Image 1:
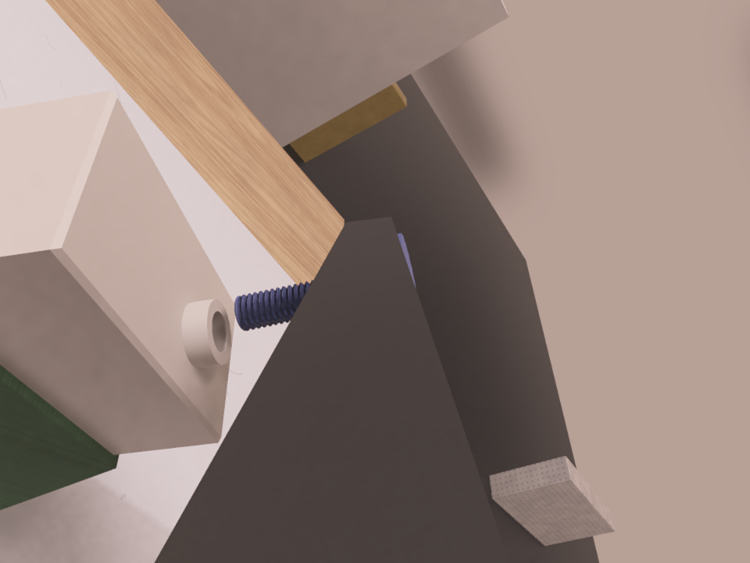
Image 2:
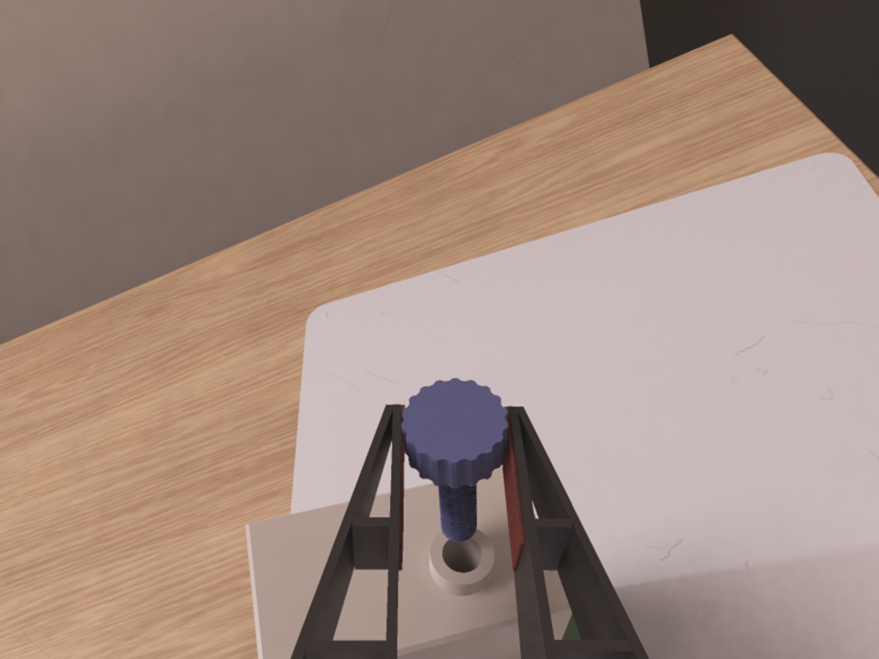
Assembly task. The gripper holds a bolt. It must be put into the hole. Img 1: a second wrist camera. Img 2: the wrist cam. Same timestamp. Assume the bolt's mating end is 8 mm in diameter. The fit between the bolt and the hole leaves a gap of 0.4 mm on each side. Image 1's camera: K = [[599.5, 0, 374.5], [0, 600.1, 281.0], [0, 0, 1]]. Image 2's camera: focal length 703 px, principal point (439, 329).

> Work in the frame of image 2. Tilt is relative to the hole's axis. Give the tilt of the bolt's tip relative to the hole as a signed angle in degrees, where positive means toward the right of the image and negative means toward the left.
+4.7°
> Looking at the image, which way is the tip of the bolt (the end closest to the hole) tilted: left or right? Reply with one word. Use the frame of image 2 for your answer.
right
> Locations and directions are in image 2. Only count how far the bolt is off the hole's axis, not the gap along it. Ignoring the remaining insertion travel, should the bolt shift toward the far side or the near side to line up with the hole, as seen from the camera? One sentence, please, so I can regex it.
It should shift toward the near side.
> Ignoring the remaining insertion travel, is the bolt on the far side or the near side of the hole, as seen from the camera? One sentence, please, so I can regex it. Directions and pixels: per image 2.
It is on the far side.
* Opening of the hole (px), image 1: (219, 331)
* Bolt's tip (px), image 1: (241, 313)
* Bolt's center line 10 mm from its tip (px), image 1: (285, 304)
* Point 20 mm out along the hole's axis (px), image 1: (312, 319)
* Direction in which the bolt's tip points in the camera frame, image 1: [-0.97, 0.20, 0.13]
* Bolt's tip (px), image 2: (459, 526)
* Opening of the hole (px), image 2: (462, 553)
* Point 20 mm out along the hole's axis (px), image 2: (468, 503)
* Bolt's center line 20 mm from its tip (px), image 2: (456, 473)
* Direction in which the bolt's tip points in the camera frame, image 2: [0.04, 0.72, 0.70]
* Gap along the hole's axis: 4.1 mm
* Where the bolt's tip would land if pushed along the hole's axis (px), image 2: (457, 535)
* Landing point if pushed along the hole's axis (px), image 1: (222, 316)
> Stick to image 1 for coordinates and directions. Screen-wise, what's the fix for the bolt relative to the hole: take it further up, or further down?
Take it further down on the screen.
